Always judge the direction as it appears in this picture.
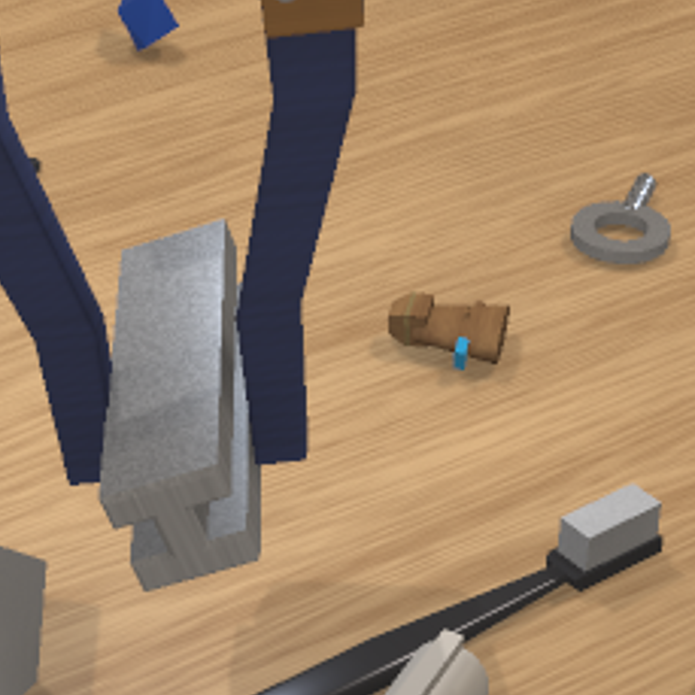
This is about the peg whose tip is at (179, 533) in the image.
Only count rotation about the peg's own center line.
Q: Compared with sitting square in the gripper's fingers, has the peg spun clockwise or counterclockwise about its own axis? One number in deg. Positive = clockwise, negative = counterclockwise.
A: -12
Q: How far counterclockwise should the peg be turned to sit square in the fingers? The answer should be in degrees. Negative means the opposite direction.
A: -12
